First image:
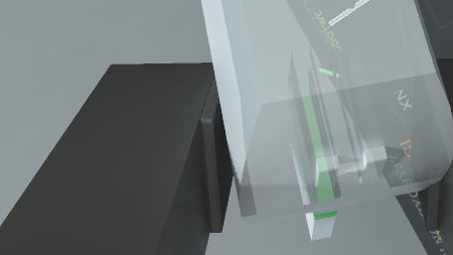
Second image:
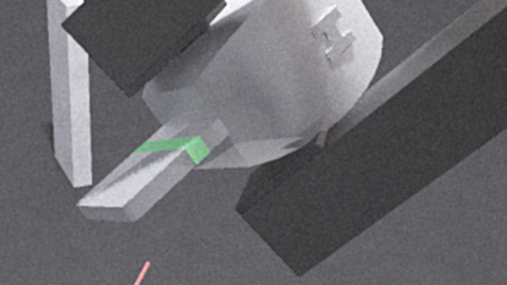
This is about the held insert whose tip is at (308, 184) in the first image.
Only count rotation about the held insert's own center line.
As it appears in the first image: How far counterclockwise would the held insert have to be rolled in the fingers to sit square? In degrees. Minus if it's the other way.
-12
